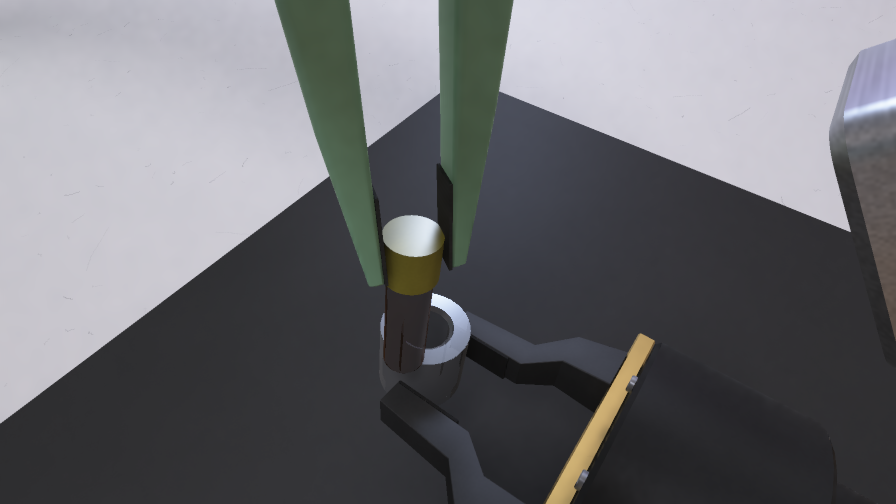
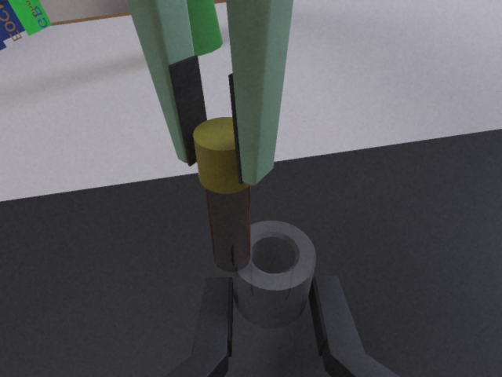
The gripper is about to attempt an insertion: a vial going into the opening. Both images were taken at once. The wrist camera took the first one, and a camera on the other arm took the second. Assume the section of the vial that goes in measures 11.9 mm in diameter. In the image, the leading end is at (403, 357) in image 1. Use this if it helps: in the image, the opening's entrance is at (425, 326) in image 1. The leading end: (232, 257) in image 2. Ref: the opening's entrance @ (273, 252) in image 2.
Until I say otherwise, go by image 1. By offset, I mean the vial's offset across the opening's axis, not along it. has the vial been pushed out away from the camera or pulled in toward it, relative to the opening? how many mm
pulled in toward the camera, 12.5 mm
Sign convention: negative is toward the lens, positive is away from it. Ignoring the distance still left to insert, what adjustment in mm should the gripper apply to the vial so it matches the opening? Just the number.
12.5
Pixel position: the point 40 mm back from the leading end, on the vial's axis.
(411, 259)
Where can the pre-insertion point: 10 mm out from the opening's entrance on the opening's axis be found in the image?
(428, 305)
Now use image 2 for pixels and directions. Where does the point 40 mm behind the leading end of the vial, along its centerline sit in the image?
(226, 159)
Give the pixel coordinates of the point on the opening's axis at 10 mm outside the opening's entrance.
(274, 232)
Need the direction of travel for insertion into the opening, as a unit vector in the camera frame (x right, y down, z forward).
[0.01, 0.75, 0.66]
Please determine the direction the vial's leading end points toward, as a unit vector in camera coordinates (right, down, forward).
[0.01, 0.75, 0.66]
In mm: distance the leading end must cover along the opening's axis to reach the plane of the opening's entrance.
0.1 mm
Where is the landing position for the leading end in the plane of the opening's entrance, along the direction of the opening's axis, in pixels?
(232, 258)
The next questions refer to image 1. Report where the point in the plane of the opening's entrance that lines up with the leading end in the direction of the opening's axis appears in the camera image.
(403, 357)
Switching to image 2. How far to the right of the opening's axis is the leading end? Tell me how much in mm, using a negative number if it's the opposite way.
-13.5
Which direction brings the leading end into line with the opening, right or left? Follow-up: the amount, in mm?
right, 13.5 mm
